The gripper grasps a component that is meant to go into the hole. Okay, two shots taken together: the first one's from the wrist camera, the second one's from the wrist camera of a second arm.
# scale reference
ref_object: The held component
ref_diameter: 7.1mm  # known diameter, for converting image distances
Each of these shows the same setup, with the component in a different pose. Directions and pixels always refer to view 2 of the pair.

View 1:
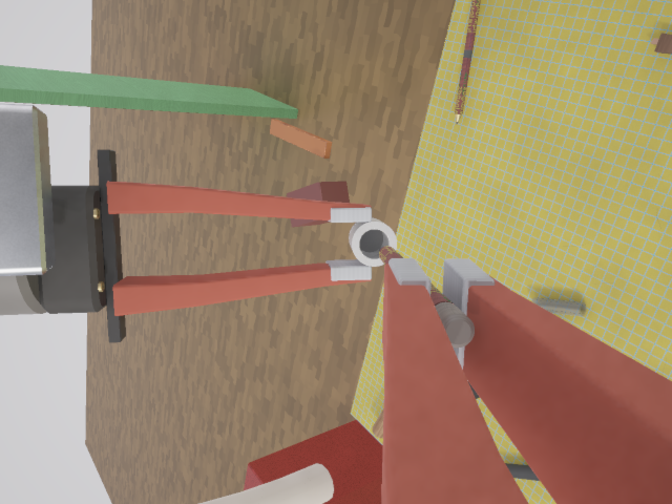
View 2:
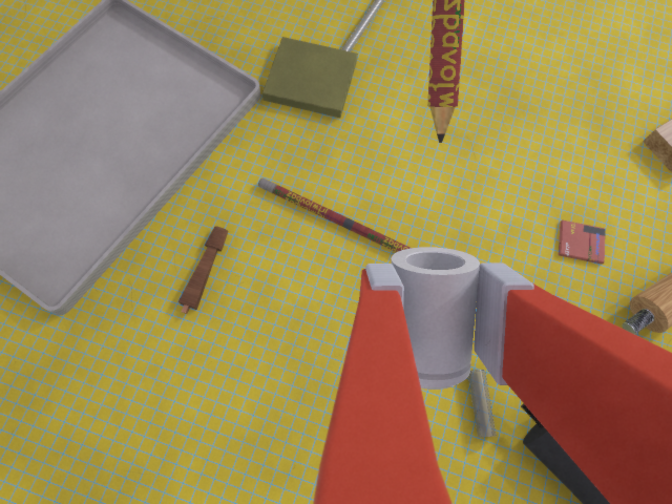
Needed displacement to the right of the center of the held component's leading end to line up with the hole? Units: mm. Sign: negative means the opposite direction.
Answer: 0.3

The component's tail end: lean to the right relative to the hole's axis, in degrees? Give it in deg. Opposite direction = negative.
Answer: 0
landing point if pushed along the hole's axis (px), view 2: (433, 257)

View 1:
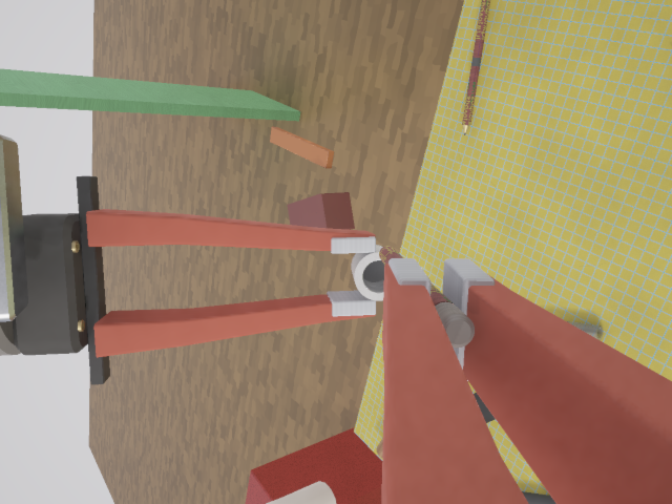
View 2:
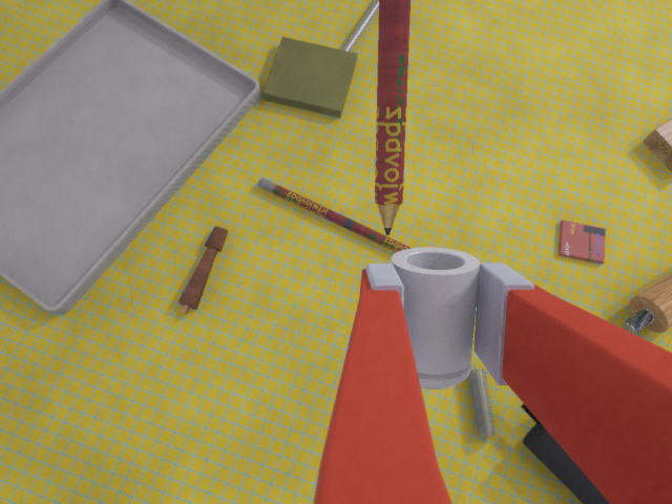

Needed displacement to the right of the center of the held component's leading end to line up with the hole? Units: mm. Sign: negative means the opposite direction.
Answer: 12.3

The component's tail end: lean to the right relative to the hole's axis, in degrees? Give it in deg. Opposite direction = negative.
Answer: 0
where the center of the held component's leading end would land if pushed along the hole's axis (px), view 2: (387, 257)
